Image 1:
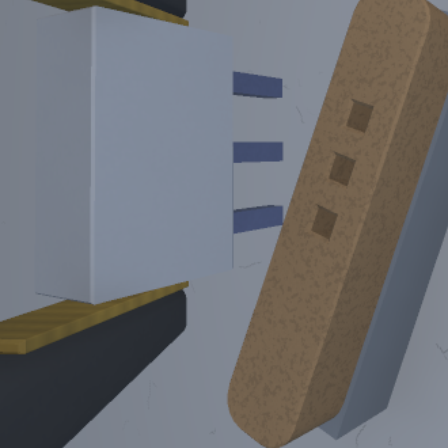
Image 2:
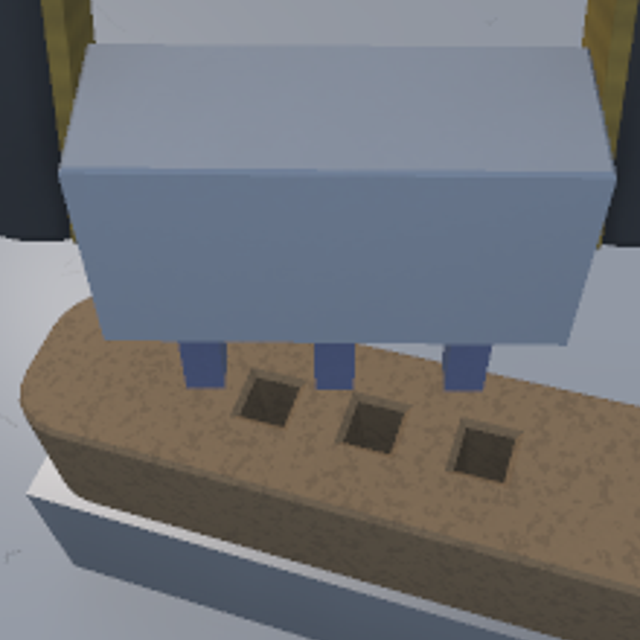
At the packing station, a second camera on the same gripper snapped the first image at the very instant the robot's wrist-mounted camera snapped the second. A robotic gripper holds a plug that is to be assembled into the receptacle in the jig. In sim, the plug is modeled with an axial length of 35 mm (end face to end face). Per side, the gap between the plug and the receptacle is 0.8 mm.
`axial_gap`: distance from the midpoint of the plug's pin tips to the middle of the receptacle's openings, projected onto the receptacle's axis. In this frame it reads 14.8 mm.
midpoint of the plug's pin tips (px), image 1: (275, 151)
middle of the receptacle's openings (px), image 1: (339, 170)
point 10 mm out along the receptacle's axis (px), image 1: (305, 166)
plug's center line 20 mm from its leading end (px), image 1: (173, 153)
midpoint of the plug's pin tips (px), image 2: (334, 373)
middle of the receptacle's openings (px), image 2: (373, 424)
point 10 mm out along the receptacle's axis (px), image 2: (365, 371)
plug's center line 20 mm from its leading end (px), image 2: (335, 238)
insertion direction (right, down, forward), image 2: [0.11, 0.65, 0.75]
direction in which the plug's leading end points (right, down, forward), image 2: [0.01, 0.64, 0.77]
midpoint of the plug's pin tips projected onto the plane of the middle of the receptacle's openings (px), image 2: (349, 451)
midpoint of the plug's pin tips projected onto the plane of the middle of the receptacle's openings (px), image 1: (328, 158)
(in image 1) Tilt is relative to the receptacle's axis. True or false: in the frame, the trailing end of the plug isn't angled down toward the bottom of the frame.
False
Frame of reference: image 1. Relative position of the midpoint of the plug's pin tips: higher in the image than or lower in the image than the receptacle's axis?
higher
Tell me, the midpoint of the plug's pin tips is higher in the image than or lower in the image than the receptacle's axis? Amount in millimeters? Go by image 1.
2 mm higher
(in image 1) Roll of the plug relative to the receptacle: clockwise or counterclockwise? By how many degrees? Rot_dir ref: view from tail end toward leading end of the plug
18° counterclockwise
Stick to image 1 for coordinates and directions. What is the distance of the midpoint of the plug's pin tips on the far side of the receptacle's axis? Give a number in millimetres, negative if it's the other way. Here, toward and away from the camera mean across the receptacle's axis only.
3
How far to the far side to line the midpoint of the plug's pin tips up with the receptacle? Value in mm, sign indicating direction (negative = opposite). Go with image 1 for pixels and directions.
-3
